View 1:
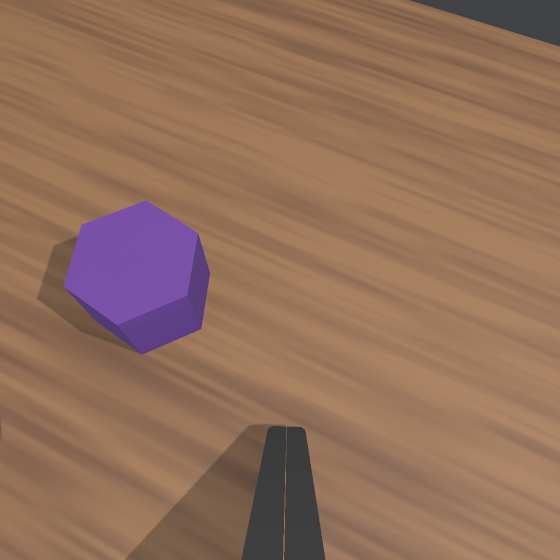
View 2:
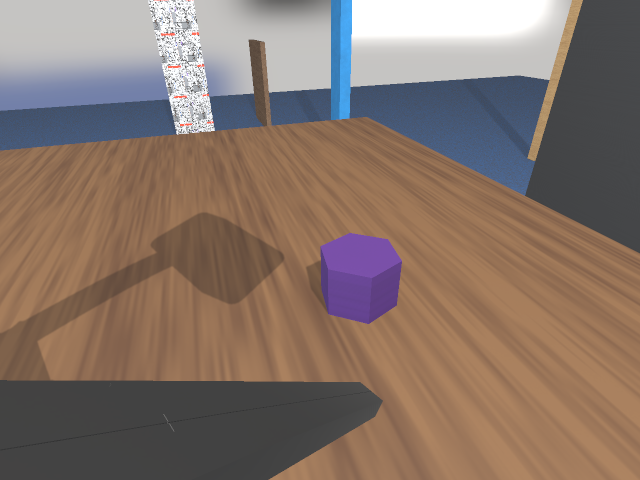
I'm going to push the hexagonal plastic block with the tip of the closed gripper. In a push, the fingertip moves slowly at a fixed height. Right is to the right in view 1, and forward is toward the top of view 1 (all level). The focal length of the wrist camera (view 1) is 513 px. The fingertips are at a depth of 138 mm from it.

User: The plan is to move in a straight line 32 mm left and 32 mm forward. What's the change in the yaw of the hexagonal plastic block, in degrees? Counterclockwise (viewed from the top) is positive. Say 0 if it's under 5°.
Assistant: 0
